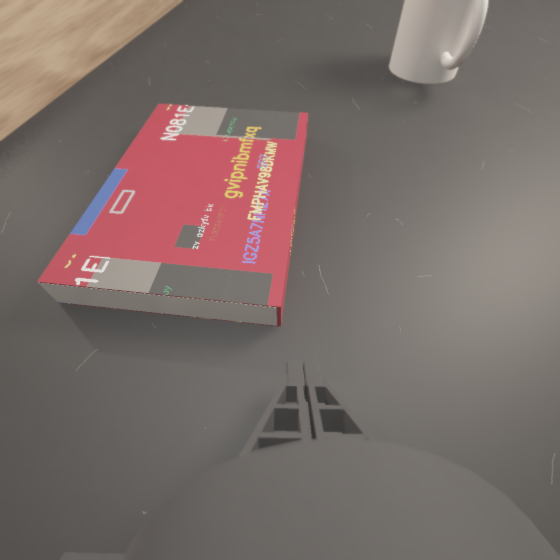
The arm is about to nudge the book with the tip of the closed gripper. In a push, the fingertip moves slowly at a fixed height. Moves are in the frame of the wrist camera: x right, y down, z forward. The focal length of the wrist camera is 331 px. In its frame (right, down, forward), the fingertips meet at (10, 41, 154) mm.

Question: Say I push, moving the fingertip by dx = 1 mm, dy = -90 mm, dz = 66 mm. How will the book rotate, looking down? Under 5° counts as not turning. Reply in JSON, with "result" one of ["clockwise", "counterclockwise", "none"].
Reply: {"result": "none"}

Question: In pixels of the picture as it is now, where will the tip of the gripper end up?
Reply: (296, 206)

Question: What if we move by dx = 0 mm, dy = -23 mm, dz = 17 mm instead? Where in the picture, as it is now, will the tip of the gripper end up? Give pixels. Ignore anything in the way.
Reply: (300, 315)
